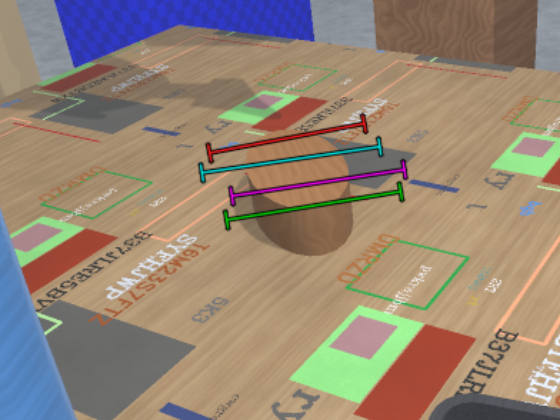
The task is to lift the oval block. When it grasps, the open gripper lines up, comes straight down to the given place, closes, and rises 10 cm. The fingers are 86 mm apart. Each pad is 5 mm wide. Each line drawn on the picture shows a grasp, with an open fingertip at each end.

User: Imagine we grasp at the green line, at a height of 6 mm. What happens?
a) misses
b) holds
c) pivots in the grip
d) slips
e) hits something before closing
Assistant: b
